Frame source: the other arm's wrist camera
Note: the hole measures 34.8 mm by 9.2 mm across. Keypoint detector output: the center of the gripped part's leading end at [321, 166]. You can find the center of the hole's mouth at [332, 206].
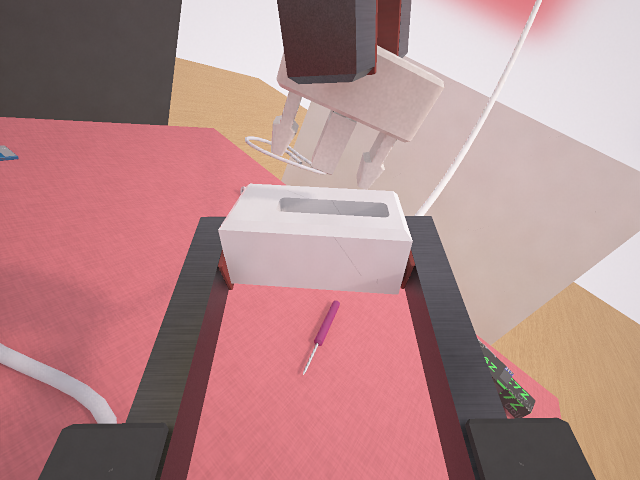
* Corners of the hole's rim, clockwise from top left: [280, 197], [386, 202], [390, 217], [275, 211]
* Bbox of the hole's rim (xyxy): [275, 197, 390, 217]
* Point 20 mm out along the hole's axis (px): [336, 143]
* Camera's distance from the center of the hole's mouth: 9.0 cm
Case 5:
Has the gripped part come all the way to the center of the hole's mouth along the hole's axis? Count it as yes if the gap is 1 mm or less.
No
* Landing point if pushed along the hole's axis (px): [320, 203]
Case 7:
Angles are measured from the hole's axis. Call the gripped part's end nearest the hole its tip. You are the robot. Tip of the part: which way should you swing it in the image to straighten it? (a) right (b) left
a
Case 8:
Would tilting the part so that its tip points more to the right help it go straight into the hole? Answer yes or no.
yes
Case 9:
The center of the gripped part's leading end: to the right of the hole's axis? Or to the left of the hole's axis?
Left
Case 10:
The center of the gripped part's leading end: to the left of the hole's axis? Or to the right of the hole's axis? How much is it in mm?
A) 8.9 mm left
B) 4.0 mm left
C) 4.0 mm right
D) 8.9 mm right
B
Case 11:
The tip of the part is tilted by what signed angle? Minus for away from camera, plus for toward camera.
-4°
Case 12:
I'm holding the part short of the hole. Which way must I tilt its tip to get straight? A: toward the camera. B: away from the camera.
A
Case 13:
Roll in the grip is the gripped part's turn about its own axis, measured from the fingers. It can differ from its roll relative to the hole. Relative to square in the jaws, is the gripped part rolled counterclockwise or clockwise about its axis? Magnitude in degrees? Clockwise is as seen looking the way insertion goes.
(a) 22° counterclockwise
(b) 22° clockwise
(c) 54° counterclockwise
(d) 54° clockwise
a
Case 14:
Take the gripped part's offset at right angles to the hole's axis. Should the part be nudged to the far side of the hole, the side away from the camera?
No
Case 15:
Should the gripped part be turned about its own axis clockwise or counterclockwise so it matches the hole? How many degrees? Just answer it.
2° clockwise
